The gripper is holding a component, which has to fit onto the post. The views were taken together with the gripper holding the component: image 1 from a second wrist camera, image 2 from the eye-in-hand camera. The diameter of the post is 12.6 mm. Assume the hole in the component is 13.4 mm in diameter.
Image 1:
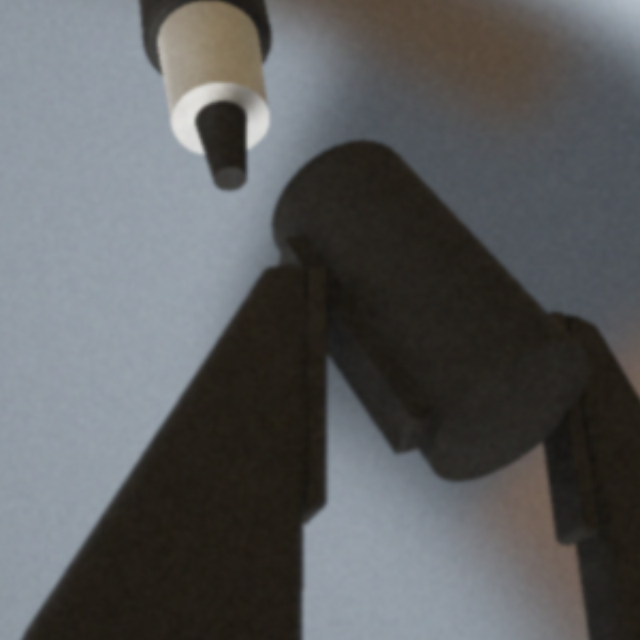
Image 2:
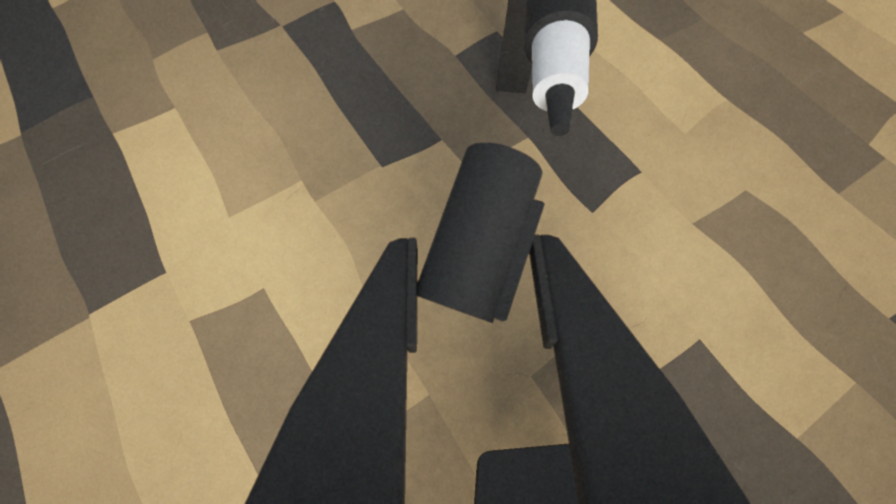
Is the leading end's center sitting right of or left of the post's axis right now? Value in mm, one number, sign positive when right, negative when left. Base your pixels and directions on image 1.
+11.3
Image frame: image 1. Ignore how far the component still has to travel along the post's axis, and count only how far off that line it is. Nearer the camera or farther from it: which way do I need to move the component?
Nearer the camera.
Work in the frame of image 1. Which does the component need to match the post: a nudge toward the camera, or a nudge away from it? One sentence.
It needs a nudge toward the camera.
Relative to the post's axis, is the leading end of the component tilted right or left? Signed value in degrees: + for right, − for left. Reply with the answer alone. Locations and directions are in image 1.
-18
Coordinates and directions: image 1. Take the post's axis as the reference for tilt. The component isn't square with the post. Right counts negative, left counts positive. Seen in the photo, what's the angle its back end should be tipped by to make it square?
18°
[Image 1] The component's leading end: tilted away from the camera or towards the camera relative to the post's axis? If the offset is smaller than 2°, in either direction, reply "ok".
away
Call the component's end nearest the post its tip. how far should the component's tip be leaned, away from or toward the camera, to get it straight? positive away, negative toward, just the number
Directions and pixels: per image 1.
-7°
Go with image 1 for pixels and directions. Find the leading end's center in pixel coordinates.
(340, 205)
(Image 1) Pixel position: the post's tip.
(230, 179)
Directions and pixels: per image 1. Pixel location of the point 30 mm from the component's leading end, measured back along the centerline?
(497, 398)
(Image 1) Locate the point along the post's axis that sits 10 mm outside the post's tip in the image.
(241, 248)
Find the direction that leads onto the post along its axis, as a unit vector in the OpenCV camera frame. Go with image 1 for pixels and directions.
[-0.21, -0.81, 0.56]
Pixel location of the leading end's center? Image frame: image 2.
(504, 162)
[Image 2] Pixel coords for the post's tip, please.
(559, 130)
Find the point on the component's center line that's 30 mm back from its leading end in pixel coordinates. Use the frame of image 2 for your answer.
(456, 297)
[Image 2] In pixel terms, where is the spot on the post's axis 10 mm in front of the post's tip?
(559, 171)
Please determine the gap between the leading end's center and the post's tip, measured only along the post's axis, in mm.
6.2 mm
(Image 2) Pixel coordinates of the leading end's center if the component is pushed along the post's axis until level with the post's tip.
(505, 137)
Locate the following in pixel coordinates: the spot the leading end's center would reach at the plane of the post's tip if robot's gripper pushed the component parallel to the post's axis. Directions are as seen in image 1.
(330, 164)
